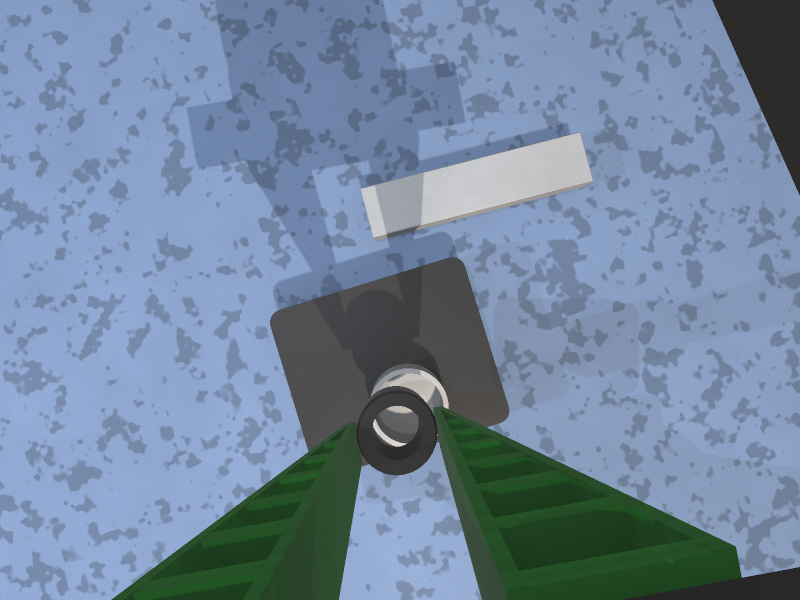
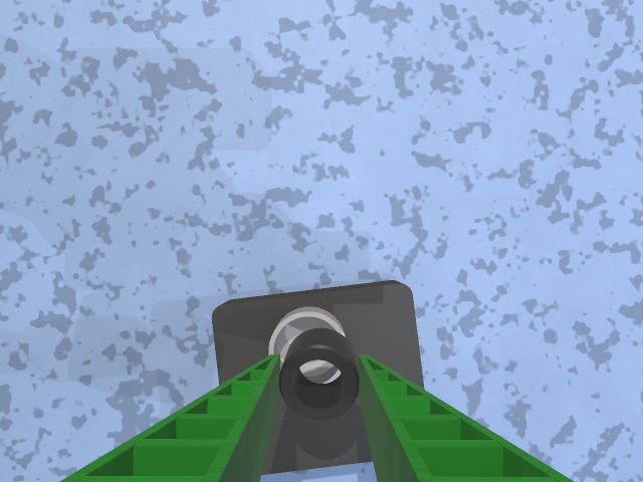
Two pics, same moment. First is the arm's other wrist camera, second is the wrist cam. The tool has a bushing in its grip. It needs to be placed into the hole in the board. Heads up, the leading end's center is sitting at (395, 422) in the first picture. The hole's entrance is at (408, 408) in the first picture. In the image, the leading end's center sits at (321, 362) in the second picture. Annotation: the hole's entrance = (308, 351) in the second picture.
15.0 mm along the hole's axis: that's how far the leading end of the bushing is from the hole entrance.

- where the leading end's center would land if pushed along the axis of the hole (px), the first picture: (396, 411)
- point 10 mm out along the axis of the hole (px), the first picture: (409, 415)
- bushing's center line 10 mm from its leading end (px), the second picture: (319, 374)
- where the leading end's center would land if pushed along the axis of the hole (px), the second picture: (321, 350)

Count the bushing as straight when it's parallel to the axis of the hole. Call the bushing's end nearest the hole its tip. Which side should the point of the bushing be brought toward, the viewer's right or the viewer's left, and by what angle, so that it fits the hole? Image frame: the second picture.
The viewer's left, 3°

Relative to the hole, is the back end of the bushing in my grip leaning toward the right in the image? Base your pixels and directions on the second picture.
No
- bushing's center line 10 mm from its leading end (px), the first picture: (396, 428)

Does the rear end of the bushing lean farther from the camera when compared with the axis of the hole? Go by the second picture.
yes

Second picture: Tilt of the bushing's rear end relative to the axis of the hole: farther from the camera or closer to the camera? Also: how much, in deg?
7 deg farther
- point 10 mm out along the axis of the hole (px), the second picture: (307, 358)

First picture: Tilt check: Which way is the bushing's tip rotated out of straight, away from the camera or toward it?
The tip is rotated 8° away from the camera.

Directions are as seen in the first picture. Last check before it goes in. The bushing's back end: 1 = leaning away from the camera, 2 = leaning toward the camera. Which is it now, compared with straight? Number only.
2
